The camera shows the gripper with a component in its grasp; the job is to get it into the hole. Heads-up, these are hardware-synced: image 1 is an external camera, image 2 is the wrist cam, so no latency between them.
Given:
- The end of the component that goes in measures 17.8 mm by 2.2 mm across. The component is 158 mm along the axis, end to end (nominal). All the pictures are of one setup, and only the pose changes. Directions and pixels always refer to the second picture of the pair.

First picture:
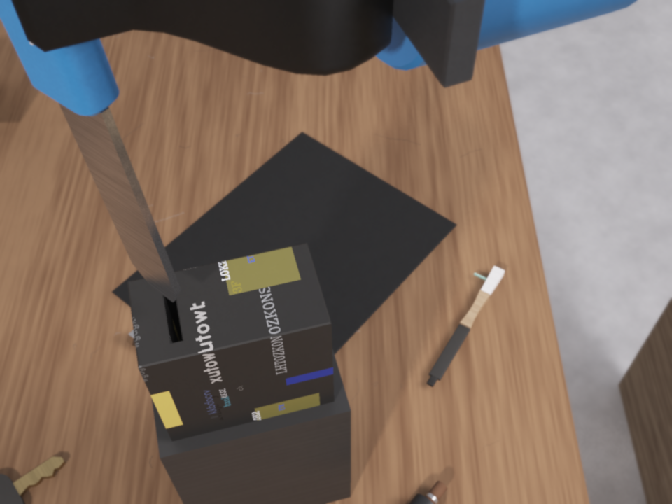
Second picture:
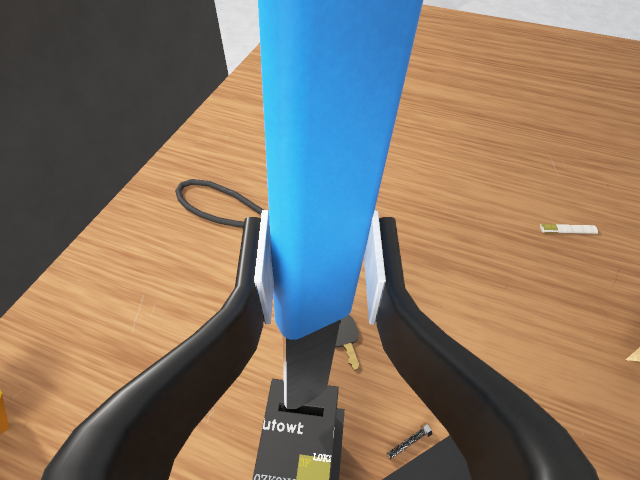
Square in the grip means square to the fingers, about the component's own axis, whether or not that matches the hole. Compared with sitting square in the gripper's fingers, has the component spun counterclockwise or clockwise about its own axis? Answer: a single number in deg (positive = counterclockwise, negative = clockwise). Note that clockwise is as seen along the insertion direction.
+28.6

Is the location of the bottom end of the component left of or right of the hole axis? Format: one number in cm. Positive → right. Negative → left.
+0.19

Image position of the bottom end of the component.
[305, 402]

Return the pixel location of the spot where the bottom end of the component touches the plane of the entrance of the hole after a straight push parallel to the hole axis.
[305, 408]

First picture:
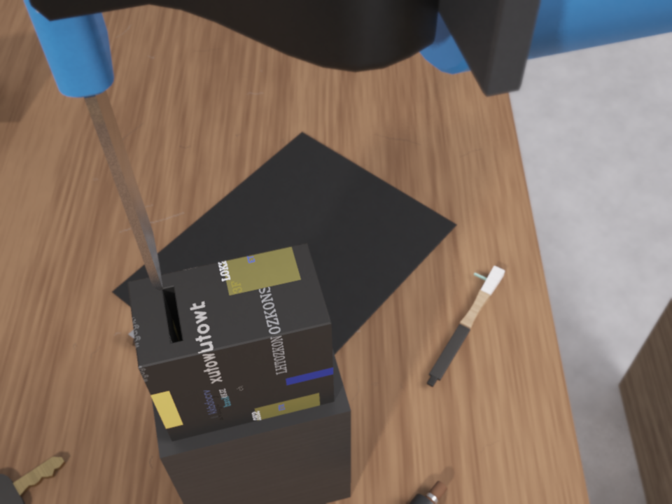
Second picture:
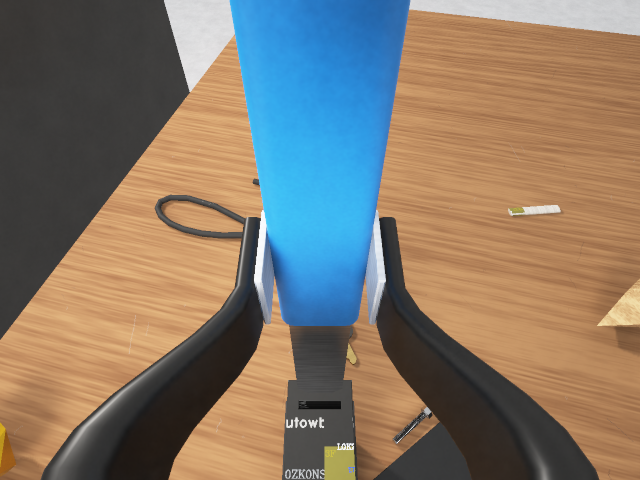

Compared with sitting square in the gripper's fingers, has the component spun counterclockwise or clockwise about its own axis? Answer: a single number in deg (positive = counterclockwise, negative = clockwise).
0.0

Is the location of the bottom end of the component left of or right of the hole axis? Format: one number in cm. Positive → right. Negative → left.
0.00

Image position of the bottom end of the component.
[319, 391]

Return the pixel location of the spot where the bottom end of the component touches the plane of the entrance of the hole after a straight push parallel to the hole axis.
[319, 404]

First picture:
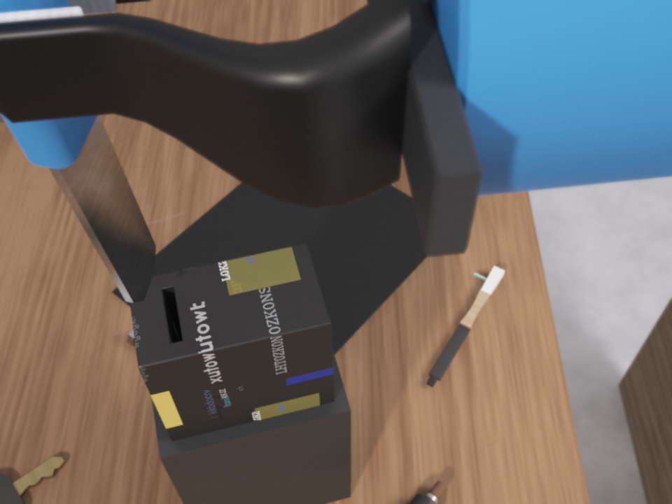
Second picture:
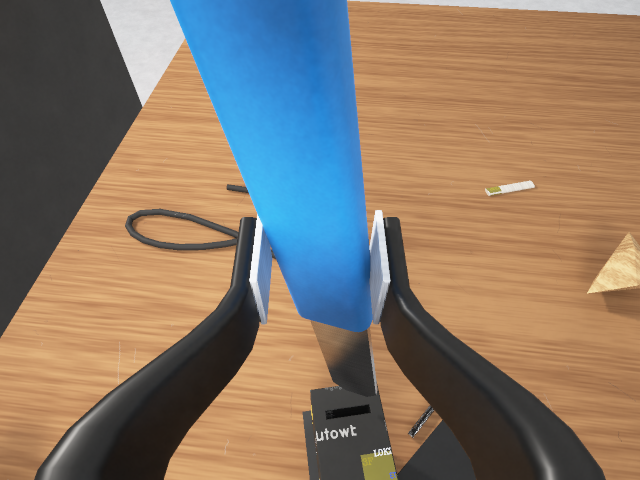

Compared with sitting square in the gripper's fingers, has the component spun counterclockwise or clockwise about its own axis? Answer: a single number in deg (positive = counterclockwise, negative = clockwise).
-19.9

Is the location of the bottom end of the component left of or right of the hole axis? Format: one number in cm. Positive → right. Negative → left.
+0.16

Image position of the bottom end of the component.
[356, 392]

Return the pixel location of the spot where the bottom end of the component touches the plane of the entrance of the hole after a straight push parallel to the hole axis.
[354, 400]
